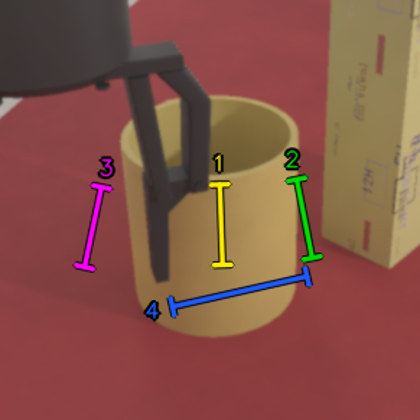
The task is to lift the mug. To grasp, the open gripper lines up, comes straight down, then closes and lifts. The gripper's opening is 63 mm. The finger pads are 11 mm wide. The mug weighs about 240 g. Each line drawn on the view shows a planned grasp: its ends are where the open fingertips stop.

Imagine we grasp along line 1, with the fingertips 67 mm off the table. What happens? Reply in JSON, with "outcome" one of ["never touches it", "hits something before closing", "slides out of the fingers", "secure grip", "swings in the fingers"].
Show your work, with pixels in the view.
Open fingertips: (219, 184) and (222, 264)
Way in: clear.
The fingers overlap it by 22 mm from their tips.
Width at the pads: 3 mm
Once gripped, the pads press on it head-on.
Weight: about 240 g
Center of mass: (210, 217), 46 mm horizontally from the middle of where it's gripped
The pads can hold that.
Answer: {"outcome": "secure grip"}
